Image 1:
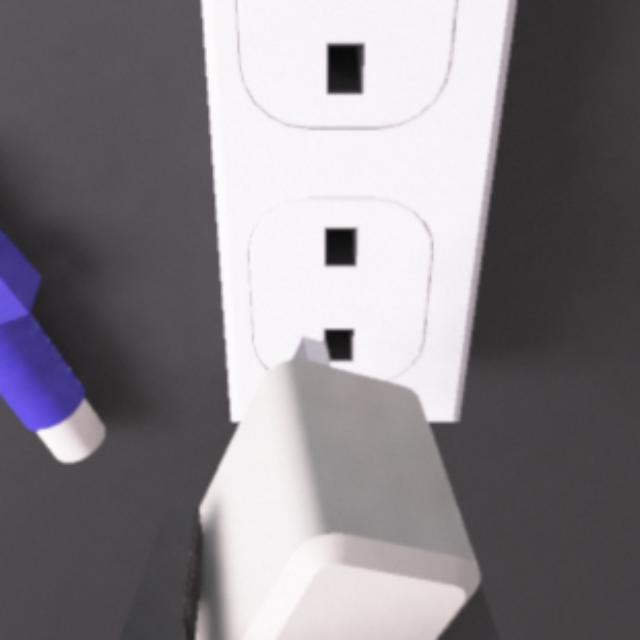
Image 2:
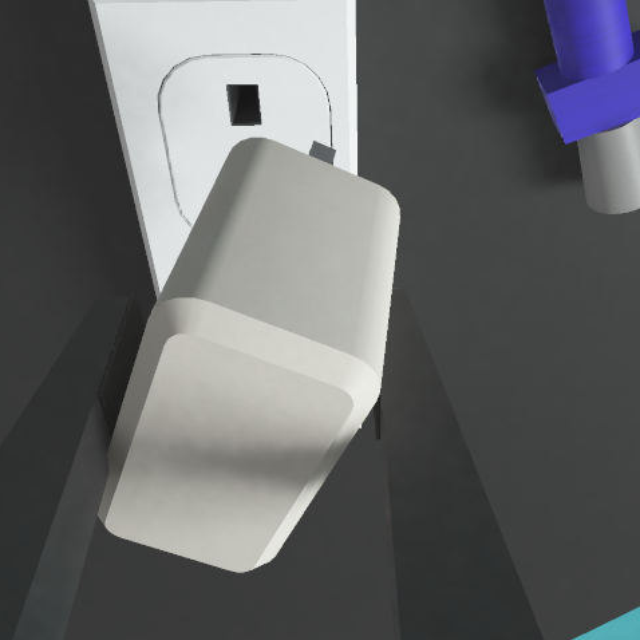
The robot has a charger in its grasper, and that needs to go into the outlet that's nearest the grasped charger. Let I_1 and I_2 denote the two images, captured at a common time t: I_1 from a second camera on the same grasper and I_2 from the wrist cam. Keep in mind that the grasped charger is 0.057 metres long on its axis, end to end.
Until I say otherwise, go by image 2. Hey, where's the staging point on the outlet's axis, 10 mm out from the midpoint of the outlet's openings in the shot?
[246, 180]
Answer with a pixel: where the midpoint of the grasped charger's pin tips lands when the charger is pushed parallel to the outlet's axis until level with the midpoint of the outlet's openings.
[301, 142]
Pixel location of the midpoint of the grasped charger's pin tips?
[296, 209]
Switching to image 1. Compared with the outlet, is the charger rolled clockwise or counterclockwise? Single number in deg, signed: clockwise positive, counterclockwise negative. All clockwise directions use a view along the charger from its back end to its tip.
23.3
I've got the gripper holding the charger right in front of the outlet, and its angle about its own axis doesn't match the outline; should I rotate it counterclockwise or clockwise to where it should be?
Rotate it 23.3° counterclockwise.
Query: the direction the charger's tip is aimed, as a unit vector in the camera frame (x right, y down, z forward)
[-0.14, -0.68, 0.72]
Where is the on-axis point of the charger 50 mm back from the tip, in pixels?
[323, 631]
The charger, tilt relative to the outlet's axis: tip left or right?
Left
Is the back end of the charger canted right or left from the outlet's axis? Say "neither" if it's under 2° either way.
Right
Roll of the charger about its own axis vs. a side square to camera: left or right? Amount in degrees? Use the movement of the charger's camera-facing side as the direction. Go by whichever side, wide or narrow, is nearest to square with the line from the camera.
Right, 30.2°
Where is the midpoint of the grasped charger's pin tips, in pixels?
[281, 401]
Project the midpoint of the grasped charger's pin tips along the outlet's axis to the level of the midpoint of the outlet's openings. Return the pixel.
[283, 311]
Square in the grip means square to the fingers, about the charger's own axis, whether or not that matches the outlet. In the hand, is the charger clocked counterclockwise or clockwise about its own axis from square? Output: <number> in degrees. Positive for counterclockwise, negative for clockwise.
-23.2
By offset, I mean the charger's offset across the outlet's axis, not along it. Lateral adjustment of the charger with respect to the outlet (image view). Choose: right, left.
Right
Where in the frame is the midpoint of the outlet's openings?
[339, 298]
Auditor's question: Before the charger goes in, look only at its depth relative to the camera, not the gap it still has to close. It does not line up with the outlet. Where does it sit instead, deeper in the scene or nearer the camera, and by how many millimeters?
Deeper in the scene, 2.9 mm
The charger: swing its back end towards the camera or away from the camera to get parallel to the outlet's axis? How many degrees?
Away, 1.2°
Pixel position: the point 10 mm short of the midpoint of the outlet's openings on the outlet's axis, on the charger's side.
[340, 330]
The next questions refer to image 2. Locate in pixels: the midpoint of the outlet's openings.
[250, 156]
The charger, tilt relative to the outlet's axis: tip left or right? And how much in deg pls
Right, 7.4°
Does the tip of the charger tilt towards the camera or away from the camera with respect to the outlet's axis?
Towards
